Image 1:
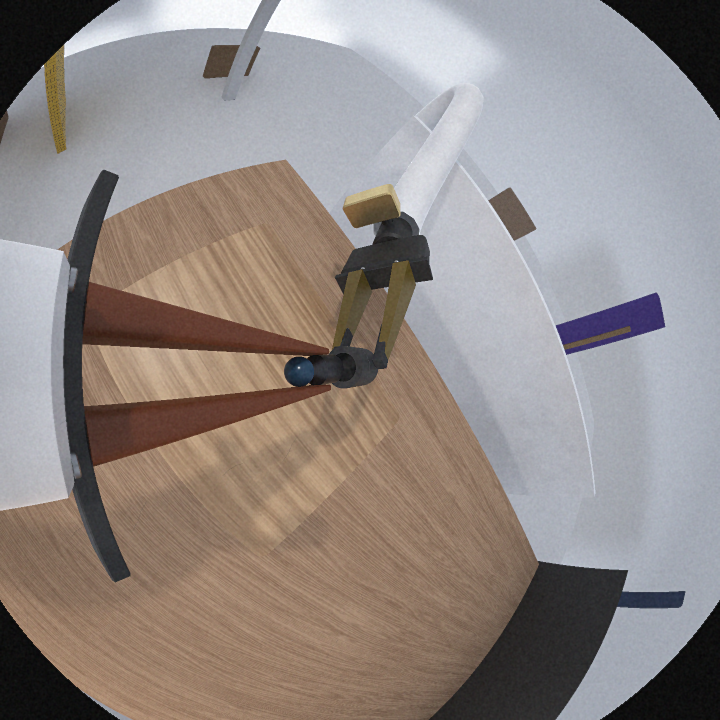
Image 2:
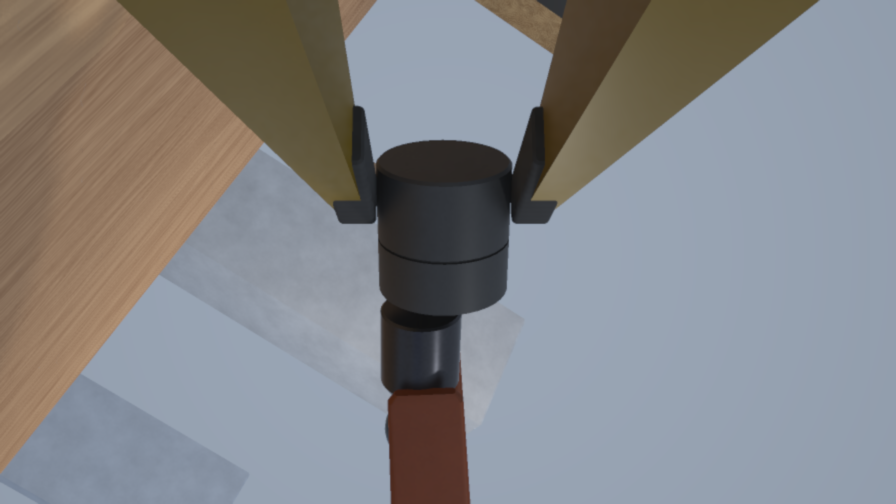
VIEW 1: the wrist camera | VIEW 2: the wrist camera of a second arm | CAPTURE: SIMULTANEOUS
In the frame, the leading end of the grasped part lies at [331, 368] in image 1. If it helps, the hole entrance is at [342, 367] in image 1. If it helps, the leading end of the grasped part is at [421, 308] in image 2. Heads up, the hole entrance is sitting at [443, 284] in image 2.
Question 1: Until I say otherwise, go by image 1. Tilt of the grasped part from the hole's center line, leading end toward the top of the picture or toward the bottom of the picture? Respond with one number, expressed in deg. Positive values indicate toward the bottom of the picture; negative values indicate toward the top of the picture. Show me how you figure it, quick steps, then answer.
Leading end at [331, 368]
30 mm back along its center line: [300, 371]
If it were straight, that would be at [301, 369]
The difference has a component of 1.8 px toward the bottom of the picture
At about 1.96 px/mm, that's 1.8 / 1.96 = 0.9 mm
Its back end leans asin(0.9 / 30) = 2° that way, so its leading end points toward the top of the picture
So: -2
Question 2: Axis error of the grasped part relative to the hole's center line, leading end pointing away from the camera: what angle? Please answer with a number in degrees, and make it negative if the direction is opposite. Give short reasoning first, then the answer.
If it were straight, the grasped part would be seen about 31° from end-on
It's seen about 32° from end-on
Its back end leans 32 - 31 = 1° further from the camera, so its leading end points nearer to the camera
So: -1
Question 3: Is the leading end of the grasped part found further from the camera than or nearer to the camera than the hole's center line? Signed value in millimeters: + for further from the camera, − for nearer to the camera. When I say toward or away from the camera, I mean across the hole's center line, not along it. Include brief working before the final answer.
Image 1: leading end at [331, 368], hole at [342, 367]
Image 2: leading end at [421, 308], hole at [443, 284]
Let g be the gap along the axis, d the offset away from image 1's camera, and s the offset downward in image 1
s ≈ 0.8 mm
In image 1 it looks 6.8 mm out along the axis: 0.48 g + 0.88 d = 6.8
In image 2 it looks 5.1 mm out along the axis: 0.89 g + 0.03 d - 0.46 s = 5.1
Solving: g = 6.0 mm, d = 4.5 mm
So: +4.5
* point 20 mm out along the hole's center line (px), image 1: [325, 367]
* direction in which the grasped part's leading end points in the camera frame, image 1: [0.44, -0.02, 0.90]
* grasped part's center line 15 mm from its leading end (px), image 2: [420, 367]
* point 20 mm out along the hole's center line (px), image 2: [442, 365]
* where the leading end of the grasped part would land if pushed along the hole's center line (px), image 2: [421, 282]
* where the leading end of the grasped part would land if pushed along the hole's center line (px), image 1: [336, 368]
